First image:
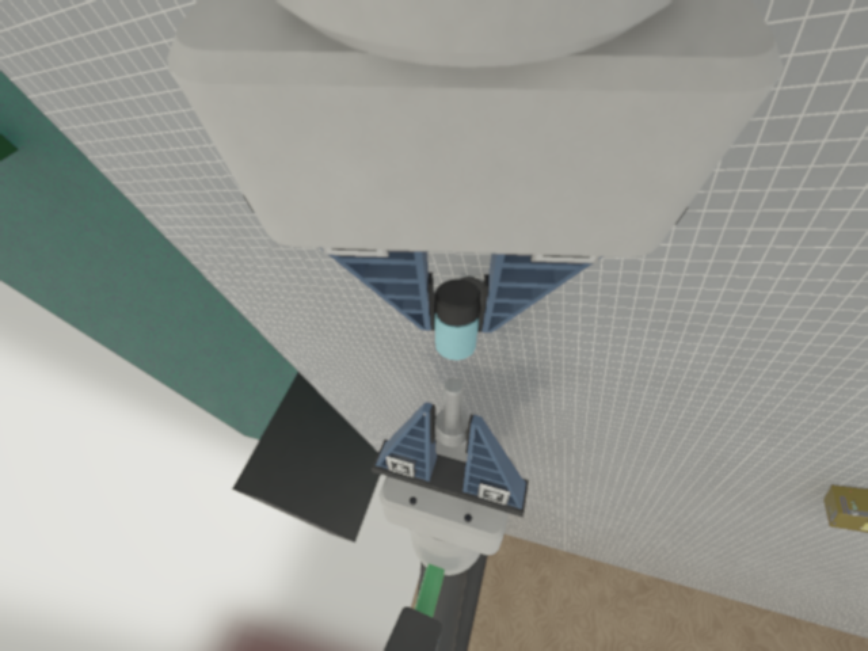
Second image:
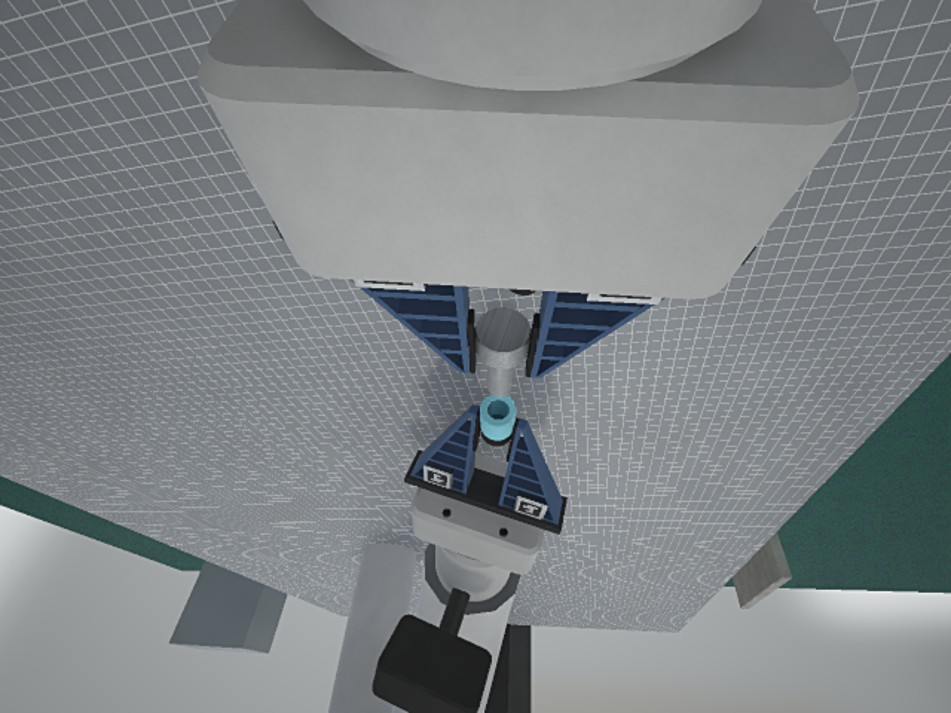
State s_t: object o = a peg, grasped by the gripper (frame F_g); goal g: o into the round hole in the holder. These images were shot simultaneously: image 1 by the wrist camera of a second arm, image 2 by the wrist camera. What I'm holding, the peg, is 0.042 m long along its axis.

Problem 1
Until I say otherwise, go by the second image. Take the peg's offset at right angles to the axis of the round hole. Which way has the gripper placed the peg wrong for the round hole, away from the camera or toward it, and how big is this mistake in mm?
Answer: Toward the camera, 2 mm.
